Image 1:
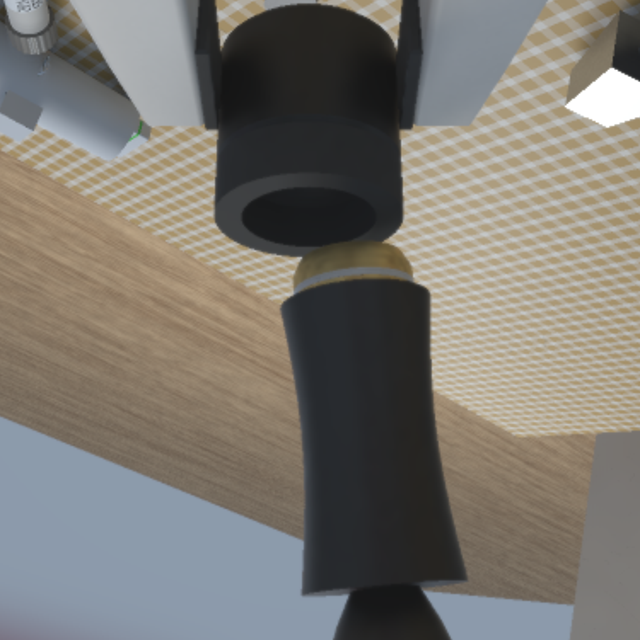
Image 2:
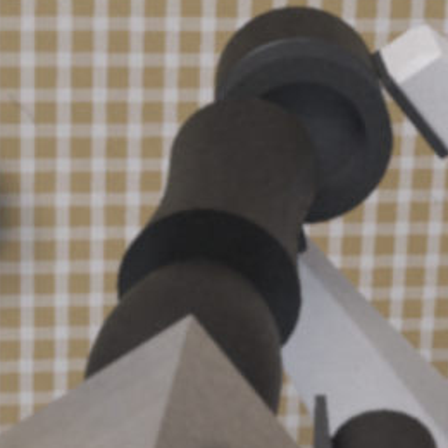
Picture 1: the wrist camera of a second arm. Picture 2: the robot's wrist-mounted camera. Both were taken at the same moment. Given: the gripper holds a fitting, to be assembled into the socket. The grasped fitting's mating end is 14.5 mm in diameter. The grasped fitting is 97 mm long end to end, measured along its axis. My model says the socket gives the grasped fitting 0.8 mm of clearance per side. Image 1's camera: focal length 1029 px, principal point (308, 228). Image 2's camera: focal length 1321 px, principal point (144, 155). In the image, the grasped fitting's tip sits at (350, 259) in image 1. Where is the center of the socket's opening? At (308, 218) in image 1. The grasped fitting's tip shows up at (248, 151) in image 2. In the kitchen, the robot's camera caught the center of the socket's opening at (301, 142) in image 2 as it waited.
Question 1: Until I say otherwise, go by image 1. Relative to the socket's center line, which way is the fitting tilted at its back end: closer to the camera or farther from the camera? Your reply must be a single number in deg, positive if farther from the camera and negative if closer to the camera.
4

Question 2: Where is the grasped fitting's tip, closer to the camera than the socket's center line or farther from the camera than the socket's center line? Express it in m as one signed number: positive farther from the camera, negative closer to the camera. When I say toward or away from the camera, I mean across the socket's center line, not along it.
0.0043

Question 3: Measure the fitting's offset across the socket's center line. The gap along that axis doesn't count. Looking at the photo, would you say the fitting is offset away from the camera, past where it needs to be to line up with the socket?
Yes

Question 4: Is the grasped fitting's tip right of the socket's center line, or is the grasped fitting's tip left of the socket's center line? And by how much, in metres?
right, 0.0050 m

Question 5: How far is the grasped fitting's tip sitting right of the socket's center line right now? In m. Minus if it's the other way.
0.0050

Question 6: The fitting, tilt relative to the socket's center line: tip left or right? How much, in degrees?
left, 5°

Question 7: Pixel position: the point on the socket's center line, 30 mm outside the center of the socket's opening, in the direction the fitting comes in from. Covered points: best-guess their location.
(308, 468)

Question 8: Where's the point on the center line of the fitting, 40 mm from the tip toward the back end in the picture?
(386, 607)

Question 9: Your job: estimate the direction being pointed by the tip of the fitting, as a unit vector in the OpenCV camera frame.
[-0.08, -0.92, 0.37]

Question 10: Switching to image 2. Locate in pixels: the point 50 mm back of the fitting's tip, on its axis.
(190, 356)

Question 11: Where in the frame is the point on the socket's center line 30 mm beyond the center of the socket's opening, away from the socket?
(313, 247)

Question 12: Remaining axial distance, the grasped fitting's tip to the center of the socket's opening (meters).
0.0035 m

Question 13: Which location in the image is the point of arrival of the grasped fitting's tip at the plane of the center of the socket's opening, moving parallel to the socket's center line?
(248, 140)

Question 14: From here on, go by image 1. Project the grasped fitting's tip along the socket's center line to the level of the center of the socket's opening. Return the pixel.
(350, 233)

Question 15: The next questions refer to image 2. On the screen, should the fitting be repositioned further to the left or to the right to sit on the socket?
It should be repositioned further to the right.

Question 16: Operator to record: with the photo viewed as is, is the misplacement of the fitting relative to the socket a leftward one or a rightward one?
Leftward
